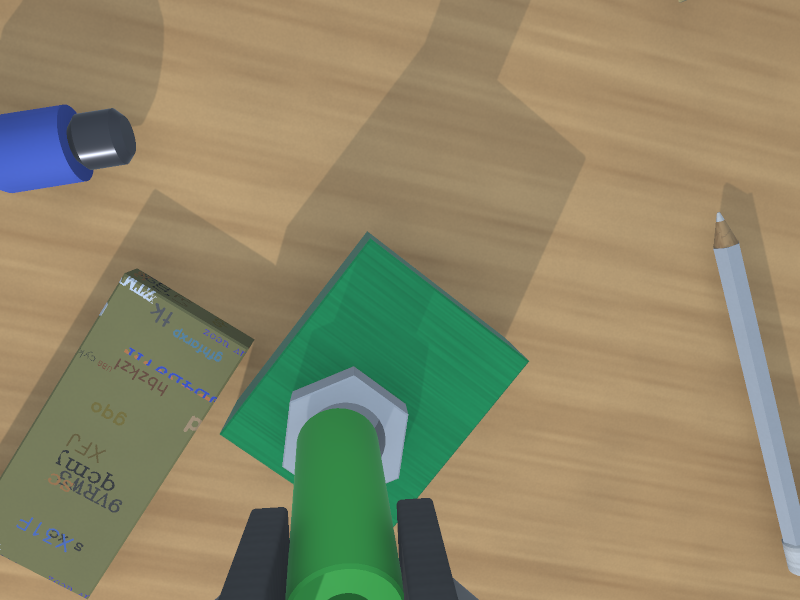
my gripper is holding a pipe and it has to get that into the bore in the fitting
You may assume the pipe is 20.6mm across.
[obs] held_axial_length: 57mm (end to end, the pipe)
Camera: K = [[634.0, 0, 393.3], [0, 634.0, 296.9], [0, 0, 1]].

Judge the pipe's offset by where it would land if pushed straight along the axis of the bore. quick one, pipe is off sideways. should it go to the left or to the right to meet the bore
to the right
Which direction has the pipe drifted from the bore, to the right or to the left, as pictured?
It has drifted to the left.
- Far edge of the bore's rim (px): [344, 479]
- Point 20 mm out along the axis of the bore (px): [344, 475]
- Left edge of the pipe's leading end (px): [296, 445]
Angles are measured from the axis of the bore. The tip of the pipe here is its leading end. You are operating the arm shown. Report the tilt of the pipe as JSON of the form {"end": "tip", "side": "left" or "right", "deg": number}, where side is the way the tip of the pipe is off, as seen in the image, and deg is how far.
{"end": "tip", "side": "left", "deg": 3}
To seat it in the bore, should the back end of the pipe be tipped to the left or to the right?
left
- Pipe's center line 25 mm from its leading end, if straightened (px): [335, 492]
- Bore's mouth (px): [345, 441]
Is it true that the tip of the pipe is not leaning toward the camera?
No
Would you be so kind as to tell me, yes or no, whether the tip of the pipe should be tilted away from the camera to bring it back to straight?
Yes
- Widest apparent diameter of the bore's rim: 81 px
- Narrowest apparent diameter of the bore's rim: 76 px
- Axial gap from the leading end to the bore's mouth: 3 mm
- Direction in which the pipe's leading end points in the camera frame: [-0.11, -0.28, 0.95]
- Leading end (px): [337, 445]
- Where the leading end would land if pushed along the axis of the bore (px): [337, 440]
